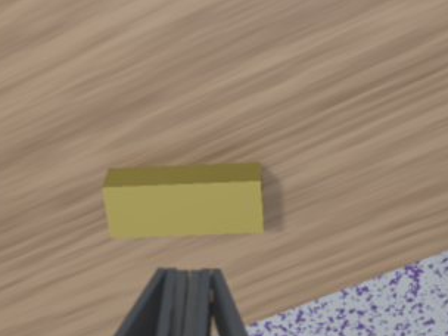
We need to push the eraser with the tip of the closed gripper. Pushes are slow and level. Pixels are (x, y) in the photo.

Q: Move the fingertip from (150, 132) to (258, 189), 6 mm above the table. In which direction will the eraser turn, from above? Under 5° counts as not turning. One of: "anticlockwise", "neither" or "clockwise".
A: clockwise
